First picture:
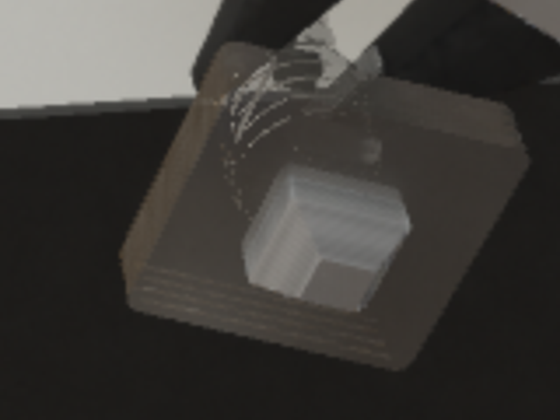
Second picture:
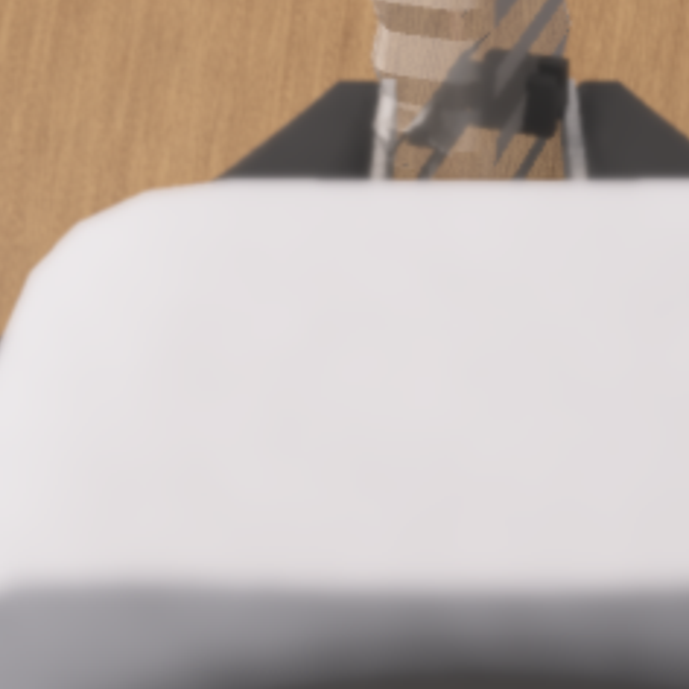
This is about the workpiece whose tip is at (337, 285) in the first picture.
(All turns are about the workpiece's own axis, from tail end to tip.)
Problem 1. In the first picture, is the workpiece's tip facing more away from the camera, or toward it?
Toward

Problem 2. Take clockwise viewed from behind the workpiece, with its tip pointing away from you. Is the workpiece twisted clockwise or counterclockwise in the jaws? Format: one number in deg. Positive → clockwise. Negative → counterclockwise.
+18.9

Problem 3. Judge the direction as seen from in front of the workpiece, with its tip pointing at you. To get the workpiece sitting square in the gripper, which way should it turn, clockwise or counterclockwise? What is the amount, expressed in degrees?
18.9 deg clockwise

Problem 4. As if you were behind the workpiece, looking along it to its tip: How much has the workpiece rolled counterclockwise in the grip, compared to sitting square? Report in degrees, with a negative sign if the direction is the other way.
-18.9

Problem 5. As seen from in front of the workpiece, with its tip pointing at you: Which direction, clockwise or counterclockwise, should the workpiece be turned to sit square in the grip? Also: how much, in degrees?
18.9 deg clockwise
